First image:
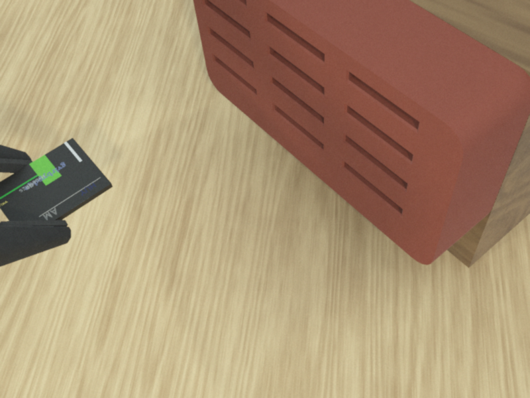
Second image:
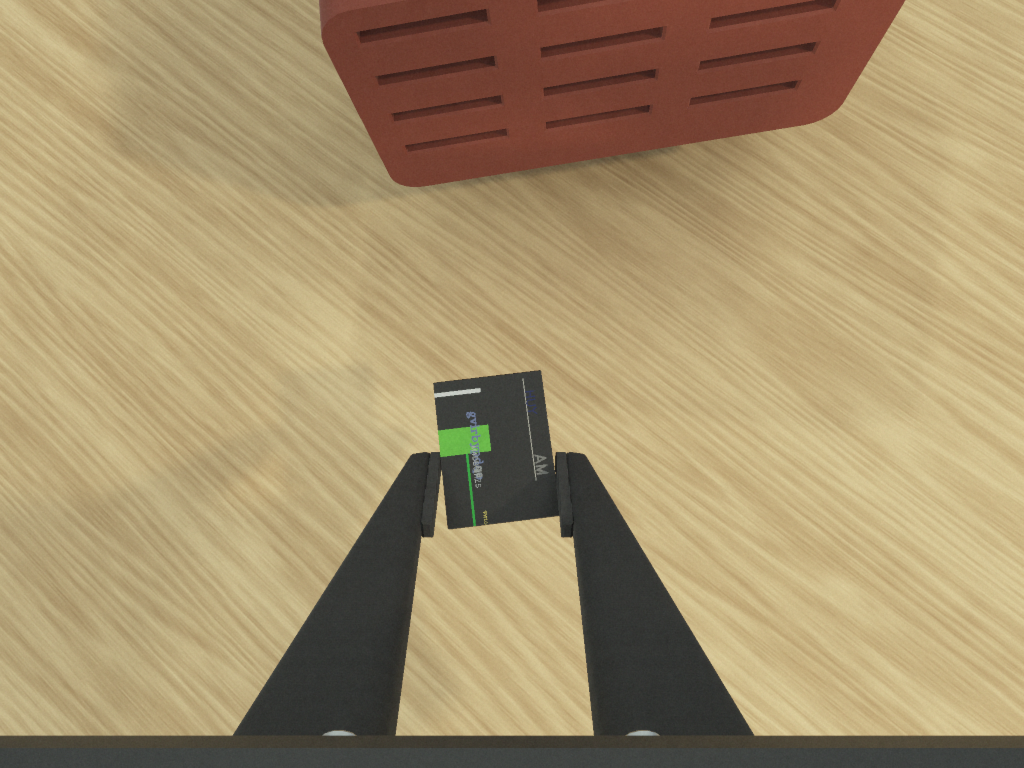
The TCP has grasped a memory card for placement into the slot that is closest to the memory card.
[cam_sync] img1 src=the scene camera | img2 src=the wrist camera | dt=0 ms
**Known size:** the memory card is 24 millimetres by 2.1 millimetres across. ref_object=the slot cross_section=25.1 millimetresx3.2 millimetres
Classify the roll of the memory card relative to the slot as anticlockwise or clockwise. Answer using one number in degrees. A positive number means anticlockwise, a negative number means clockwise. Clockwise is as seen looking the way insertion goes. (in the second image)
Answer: -5
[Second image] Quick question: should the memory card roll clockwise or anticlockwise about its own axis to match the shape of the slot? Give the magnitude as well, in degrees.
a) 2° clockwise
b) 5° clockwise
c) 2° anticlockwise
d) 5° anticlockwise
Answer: d
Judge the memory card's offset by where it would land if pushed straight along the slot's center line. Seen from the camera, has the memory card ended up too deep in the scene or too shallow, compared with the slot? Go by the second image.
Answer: Too shallow
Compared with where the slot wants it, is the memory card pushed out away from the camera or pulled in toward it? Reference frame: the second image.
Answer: Pulled in
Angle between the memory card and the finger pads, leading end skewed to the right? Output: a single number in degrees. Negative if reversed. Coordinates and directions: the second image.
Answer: -7
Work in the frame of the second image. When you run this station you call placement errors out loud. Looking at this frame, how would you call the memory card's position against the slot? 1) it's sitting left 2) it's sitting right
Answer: 2
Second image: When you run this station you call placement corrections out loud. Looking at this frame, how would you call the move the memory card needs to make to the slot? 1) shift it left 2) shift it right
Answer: 1
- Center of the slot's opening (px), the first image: [234, 75]
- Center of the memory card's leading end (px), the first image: [92, 161]
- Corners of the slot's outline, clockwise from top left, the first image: [212, 54], [255, 89], [256, 96], [214, 61]
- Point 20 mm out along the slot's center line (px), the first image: [190, 102]
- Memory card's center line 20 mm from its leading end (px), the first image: [39, 195]
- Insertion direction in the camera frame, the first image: [0.77, -0.56, 0.32]
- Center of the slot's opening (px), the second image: [456, 142]
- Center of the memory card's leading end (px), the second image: [487, 377]
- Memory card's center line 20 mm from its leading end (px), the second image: [497, 466]
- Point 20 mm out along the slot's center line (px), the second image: [464, 216]
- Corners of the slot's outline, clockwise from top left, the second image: [404, 146], [506, 129], [507, 137], [407, 153]
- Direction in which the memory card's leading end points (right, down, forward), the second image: [-0.12, -0.97, 0.23]
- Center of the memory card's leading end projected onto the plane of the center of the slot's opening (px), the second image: [458, 136]
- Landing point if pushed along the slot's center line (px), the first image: [235, 72]
